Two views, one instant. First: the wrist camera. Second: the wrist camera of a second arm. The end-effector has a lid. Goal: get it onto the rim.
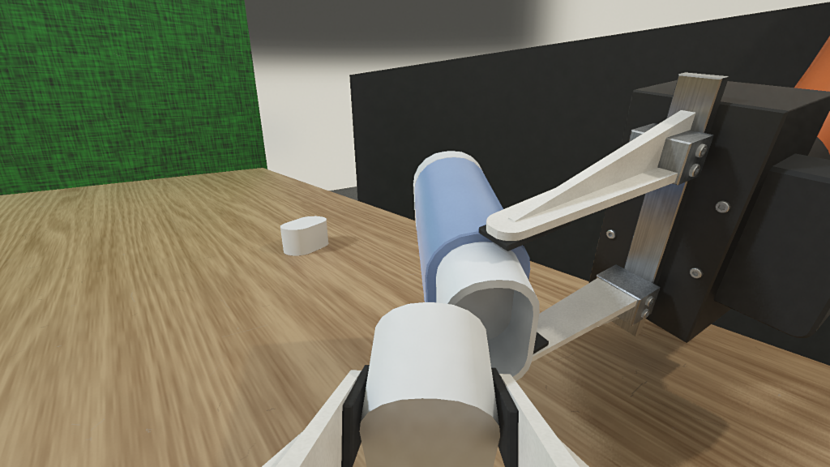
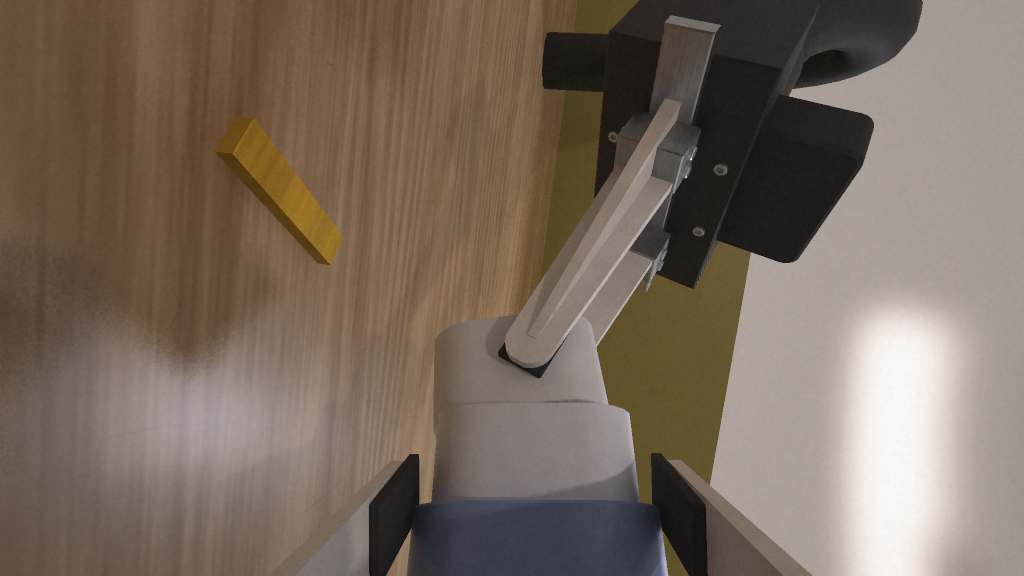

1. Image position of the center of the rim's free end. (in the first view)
(489, 340)
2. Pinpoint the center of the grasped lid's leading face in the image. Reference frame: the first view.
(430, 360)
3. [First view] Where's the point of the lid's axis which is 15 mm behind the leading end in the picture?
(429, 404)
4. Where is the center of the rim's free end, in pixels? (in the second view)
(533, 420)
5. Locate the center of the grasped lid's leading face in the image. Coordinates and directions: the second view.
(522, 426)
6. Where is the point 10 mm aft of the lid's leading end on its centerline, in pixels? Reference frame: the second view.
(519, 395)
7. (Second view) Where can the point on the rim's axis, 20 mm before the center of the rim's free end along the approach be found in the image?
(532, 349)
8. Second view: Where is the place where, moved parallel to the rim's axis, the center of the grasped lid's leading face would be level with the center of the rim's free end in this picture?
(522, 437)
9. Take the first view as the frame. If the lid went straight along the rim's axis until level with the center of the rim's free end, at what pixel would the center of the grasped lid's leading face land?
(429, 352)
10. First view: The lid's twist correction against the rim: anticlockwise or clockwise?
The twist correction is anticlockwise.
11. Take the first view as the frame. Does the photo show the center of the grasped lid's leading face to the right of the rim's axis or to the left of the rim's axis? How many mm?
20.0 mm left
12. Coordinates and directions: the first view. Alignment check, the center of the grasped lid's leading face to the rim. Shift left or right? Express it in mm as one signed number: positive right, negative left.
20.0
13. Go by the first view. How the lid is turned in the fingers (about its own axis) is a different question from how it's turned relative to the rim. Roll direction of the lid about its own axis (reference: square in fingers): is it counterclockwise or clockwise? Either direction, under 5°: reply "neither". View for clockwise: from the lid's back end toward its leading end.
neither
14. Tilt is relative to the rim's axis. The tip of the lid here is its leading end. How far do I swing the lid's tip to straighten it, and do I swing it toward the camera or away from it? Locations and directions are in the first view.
4°, away from the camera
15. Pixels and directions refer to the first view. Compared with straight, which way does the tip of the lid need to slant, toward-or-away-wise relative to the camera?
Away from the camera
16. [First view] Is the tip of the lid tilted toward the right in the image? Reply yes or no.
yes
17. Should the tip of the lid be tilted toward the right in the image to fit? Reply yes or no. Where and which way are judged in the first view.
no
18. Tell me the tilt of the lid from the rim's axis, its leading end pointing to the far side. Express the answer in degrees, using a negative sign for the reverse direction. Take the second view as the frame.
-6
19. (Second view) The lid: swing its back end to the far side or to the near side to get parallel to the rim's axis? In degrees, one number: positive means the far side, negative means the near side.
-6
